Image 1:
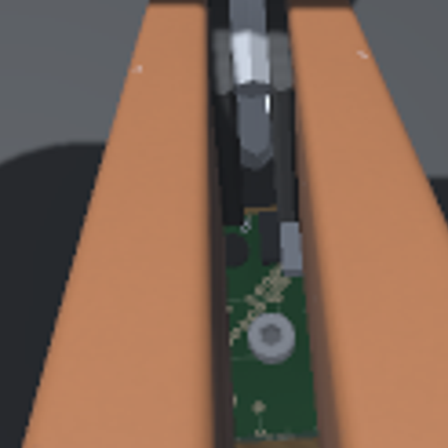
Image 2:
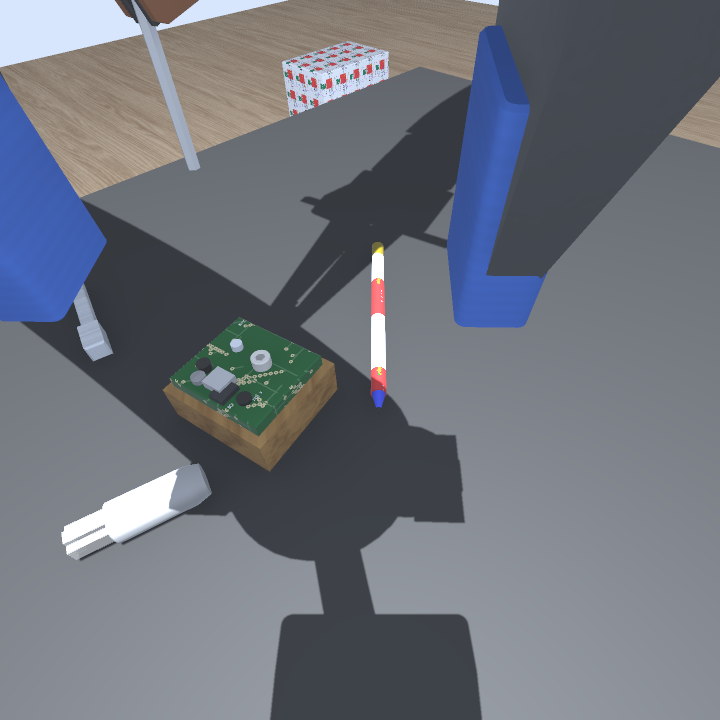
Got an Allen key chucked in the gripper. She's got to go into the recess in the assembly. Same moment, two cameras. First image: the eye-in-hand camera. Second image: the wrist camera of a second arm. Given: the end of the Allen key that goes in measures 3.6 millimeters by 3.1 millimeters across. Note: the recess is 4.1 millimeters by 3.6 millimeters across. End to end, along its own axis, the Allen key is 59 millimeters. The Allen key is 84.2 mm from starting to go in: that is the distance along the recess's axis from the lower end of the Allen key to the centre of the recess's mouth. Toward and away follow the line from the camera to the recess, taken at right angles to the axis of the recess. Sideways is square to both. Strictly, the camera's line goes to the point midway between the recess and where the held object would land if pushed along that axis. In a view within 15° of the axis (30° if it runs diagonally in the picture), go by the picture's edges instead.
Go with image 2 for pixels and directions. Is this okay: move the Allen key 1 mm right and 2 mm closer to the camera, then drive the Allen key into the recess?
No. That move goes the wrong way. Move the Allen key 1 mm right and 2 mm farther from the camera. Then guide it straight in.
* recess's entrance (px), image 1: (271, 334)
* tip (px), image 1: (255, 142)
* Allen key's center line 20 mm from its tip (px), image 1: (251, 74)
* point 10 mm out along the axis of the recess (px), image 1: (270, 318)
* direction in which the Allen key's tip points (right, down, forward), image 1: [-0.02, 0.53, 0.85]
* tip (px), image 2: (194, 168)
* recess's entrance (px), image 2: (259, 356)
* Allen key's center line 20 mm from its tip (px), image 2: (168, 90)
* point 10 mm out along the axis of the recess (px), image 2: (254, 340)
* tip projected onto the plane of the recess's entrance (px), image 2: (257, 360)
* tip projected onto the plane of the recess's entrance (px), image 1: (268, 323)
